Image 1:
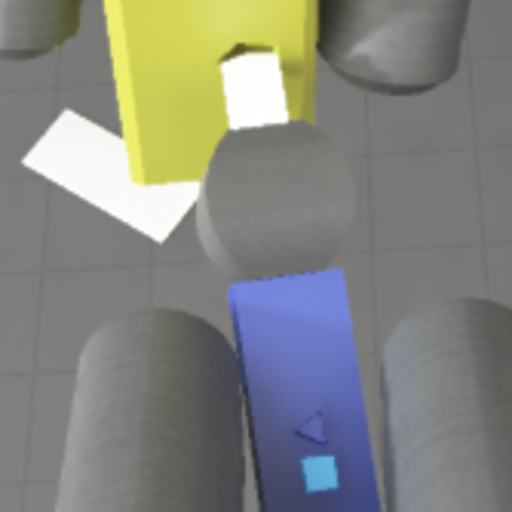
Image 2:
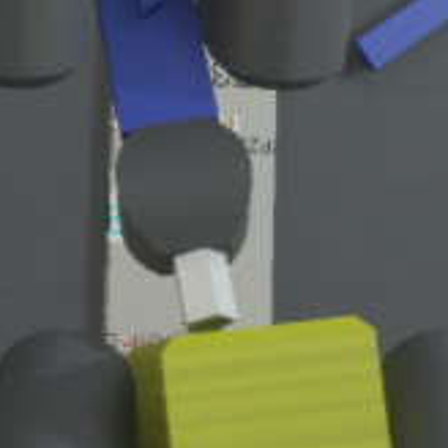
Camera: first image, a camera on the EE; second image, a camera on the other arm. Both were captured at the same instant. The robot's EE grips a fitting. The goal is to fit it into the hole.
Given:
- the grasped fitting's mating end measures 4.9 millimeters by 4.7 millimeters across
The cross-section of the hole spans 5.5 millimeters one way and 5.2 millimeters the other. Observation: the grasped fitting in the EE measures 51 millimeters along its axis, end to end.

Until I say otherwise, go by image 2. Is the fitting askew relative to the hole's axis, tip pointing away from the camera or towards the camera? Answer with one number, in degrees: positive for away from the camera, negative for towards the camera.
-17

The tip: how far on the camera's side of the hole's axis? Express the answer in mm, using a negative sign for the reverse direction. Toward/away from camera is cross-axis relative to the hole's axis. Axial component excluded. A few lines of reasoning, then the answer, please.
Image 2: tip at (210, 324), hole at (209, 334)
Image 1: tip at (251, 60), hole at (249, 60)
Let g be the gap along the axis, d the offset away from image 2's camera, and s the offset to the right in image 2
s ≈ 0.1 mm
In image 2 it looks 0.9 mm out along the axis: 1.0 g - 0.02 d = 0.9
In image 1 it looks 0.0 mm out along the axis: 0.85 g + 0.51 d - 0.1 s = 0.0
Solving: g = 0.9 mm, d = -1.4 mm
=> +1.4

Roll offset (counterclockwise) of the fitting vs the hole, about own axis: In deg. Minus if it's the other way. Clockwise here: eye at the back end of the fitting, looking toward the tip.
-5

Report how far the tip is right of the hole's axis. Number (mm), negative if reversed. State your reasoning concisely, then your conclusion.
Tip at (210, 324), hole at (209, 334)
Gap along the axis ≈ 0.9 mm
Pushed straight in, it lands at (211, 334)
Its miss has a component of 1.3 px right
Scale that way ≈ 11.27 px/mm
Offset = 1.3 / 11.27 = 0.1 mm
=> +0.1

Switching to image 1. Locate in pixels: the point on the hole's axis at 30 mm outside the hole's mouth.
(288, 387)

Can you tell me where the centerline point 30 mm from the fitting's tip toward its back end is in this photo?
(305, 413)

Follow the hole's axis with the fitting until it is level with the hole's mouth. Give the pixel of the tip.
(250, 51)

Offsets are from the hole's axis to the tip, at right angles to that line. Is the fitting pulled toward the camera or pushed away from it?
pulled

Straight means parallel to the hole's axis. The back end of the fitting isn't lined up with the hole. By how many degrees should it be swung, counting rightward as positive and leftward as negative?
-2°
